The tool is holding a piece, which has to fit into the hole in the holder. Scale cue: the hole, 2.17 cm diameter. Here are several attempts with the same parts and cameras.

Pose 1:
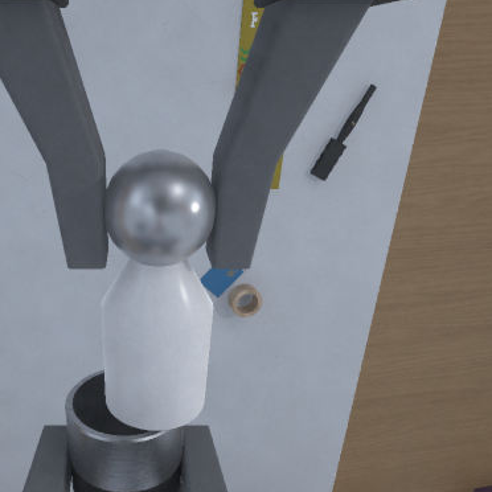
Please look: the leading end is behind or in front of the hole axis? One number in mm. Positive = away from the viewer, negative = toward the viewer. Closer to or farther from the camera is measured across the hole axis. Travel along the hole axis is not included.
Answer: 0
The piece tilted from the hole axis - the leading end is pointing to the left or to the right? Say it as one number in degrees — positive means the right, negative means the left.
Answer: 0
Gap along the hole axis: 0 mm

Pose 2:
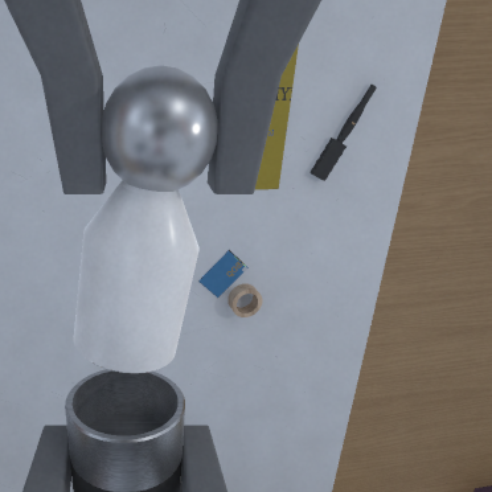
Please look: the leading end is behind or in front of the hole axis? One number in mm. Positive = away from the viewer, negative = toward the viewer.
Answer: 2
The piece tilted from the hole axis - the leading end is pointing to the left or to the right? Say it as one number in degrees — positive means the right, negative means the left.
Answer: -9
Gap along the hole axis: 12 mm

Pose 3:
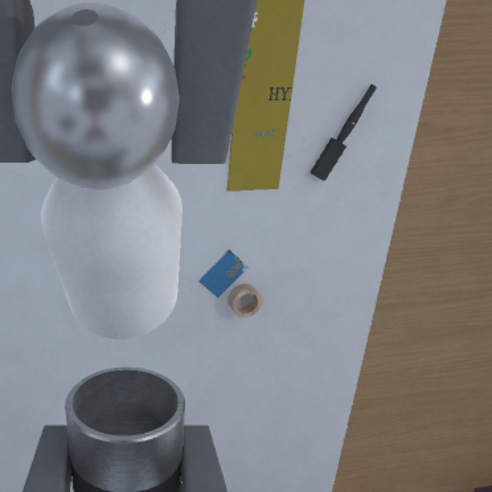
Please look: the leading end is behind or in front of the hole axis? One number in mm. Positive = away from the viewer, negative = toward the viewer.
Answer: 2
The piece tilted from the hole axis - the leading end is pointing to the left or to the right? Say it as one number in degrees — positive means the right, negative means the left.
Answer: 4
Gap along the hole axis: 24 mm

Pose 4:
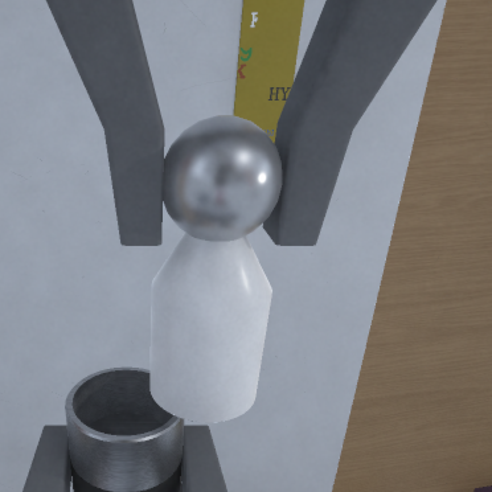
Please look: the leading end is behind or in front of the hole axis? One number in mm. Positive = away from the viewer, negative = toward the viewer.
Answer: -3
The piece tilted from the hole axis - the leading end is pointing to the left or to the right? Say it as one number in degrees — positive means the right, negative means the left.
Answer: 0
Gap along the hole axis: 5 mm

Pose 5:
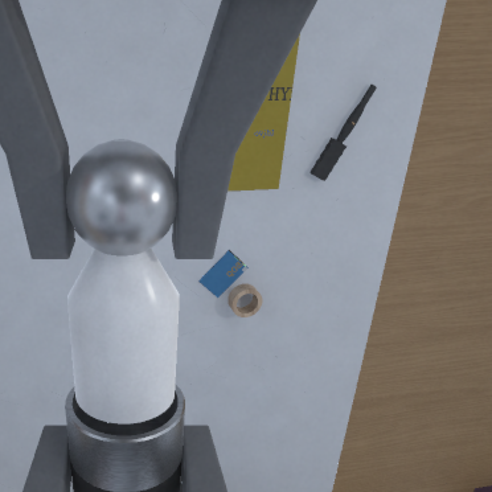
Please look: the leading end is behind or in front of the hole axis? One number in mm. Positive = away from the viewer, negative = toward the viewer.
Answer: 0
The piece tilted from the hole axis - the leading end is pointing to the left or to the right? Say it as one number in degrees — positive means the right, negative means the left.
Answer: 0
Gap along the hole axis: 2 mm
